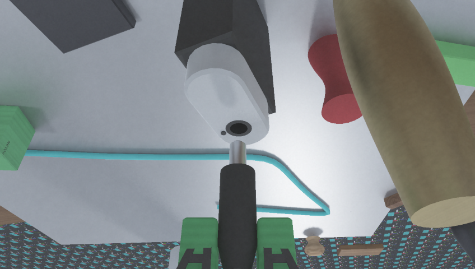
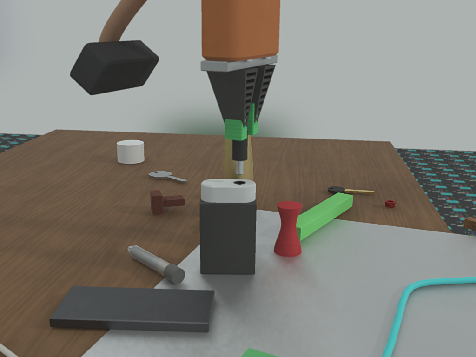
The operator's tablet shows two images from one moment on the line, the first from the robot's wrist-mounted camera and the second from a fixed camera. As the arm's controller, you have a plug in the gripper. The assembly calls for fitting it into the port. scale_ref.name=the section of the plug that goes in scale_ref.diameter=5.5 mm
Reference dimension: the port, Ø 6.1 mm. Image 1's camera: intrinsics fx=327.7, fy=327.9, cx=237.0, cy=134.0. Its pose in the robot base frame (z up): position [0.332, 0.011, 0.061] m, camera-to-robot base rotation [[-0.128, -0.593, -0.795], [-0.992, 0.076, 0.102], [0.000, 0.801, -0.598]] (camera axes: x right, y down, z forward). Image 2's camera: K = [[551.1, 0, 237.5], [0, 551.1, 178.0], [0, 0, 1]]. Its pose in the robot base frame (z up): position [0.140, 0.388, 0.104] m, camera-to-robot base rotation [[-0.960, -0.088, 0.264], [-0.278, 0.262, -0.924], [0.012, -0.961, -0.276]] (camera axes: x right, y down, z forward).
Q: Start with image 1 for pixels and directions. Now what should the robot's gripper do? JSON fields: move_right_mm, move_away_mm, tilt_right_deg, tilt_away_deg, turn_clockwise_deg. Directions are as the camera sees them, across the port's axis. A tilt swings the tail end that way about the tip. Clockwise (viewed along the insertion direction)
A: {"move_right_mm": 0.3, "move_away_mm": 0.1, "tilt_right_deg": 0, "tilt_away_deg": 0, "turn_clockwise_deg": 0}
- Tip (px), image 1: (237, 143)
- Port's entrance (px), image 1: (238, 128)
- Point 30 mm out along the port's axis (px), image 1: (238, 210)
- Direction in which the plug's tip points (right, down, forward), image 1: [0.00, -0.80, 0.60]
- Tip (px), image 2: (239, 174)
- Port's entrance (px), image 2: (239, 182)
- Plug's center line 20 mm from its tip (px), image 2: (239, 146)
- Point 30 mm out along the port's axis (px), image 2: (240, 141)
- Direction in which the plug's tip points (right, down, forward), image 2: [-0.01, 0.96, 0.28]
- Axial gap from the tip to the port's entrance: 6 mm
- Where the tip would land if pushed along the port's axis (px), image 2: (239, 182)
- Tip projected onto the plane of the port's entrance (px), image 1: (237, 128)
